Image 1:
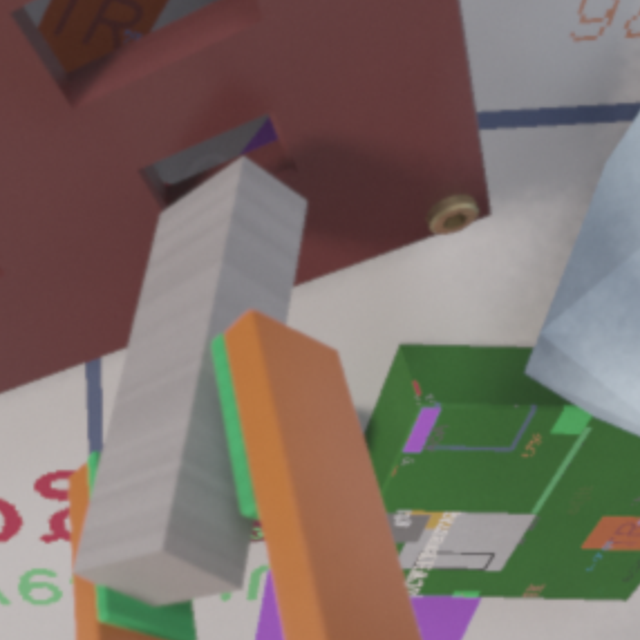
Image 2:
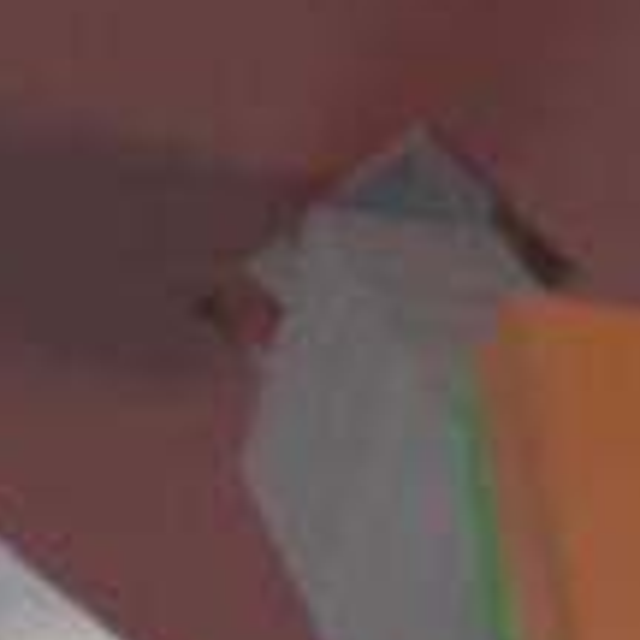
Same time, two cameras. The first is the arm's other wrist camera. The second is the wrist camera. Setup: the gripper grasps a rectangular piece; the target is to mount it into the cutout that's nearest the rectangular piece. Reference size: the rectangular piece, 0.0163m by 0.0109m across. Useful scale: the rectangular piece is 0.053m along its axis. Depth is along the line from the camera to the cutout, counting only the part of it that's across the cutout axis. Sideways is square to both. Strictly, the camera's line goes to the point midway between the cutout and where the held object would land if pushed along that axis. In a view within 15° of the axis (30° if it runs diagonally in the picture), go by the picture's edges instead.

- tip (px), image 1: [231, 207]
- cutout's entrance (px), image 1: [218, 171]
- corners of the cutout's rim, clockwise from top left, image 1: [144, 171], [269, 117], [291, 171], [173, 219]
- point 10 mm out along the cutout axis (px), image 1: [234, 229]
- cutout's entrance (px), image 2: [381, 288]
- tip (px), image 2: [367, 352]
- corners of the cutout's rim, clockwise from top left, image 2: [205, 303], [424, 137], [563, 271], [341, 425]
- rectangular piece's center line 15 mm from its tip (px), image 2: [447, 484]
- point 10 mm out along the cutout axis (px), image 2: [369, 390]
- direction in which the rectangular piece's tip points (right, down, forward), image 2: [-0.17, -0.54, 0.83]
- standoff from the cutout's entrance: 6.4 mm
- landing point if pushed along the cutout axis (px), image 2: [374, 287]
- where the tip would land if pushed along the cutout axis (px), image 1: [221, 171]
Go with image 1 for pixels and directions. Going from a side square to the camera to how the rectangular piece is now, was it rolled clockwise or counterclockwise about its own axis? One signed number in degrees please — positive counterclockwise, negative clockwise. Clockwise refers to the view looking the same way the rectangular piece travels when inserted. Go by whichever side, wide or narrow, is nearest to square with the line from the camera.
-35
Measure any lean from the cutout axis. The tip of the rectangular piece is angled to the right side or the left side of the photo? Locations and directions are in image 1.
It is angled to the right side.
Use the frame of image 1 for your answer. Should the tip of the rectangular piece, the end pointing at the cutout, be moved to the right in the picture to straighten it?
No
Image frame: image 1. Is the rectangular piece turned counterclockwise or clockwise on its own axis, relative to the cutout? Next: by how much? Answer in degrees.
counterclockwise, 31°
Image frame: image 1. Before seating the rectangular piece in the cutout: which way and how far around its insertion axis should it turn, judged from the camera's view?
clockwise 31°
